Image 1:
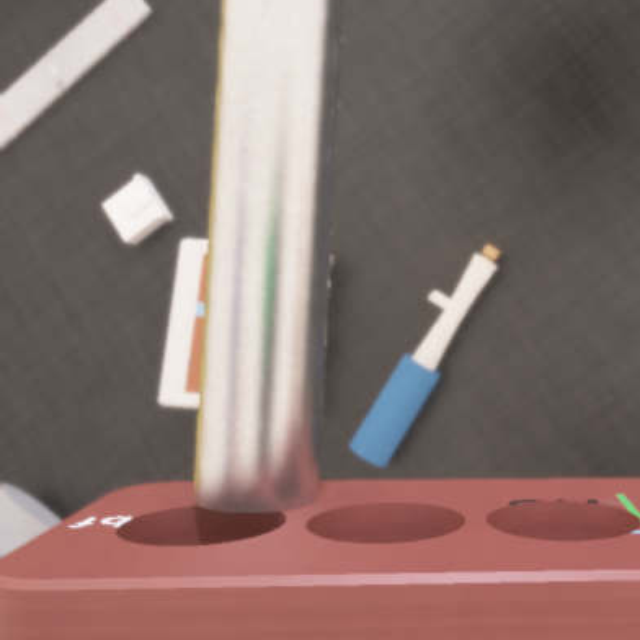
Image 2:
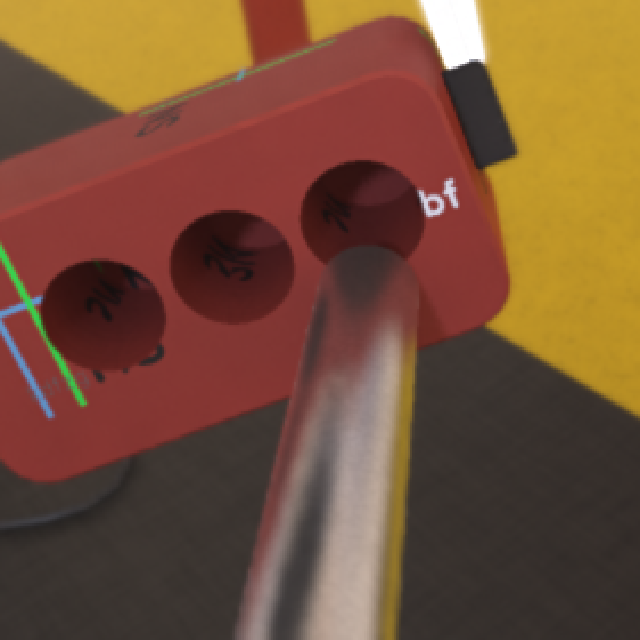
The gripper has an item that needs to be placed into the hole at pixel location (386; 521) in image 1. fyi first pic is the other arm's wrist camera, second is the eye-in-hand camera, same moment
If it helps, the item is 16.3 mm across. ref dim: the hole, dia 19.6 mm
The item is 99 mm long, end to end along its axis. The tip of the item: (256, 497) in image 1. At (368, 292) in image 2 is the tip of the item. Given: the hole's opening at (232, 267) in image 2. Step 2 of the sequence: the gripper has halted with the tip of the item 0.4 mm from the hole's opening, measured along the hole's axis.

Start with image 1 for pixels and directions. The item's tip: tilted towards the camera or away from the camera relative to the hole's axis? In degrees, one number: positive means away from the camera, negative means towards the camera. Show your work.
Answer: If it were straight, the item would be seen about 78° from end-on
It's seen about 76° from end-on
Its back end leans 78 - 76 = 2° towards the camera, so its tip points away from the camera
Final answer: +2
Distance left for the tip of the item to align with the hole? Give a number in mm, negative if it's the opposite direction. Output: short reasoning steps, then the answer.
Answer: Tip at (256, 497), hole at (386, 521)
Gap along the axis ≈ 0.4 mm
Pushed straight in, it lands at (256, 500)
Its miss has a component of 130.3 px left
Scale that way ≈ 7.91 px/mm
Offset = 130.3 / 7.91 = 16.5 mm
Final answer: -16.5
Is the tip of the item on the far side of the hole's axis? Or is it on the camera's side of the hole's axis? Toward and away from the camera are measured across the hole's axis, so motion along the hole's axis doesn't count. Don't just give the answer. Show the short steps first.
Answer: Image 1: tip at (256, 497), hole at (386, 521)
Image 2: tip at (368, 292), hole at (232, 267)
Let g be the gap along the axis, d the offset away from image 1's camera, and s the offset to the right in image 1
s ≈ -16.5 mm
In image 1 it looks 3.6 mm out along the axis: 0.97 g + 0.25 d + 0.02 s = 3.6
In image 2 it looks 21.6 mm across the axis (right is positive): 0.74 d - 0.67 s = 21.6
Solving: g = 0.4 mm, d = 14.2 mm
Final answer: far side
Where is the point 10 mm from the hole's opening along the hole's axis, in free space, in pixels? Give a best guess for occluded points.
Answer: (388, 439)
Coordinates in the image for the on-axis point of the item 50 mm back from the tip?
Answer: (276, 131)
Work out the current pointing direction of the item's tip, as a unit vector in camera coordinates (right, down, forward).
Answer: [-0.04, 1.00, -0.04]
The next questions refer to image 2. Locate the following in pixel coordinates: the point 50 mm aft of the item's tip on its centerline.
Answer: (340, 475)
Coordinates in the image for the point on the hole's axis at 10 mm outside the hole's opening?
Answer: (223, 296)
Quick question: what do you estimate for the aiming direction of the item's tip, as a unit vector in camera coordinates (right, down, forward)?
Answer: [-0.02, -0.29, 0.96]
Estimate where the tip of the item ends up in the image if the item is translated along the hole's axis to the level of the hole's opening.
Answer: (368, 291)
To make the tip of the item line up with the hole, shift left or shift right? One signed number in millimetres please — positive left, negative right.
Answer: +21.8
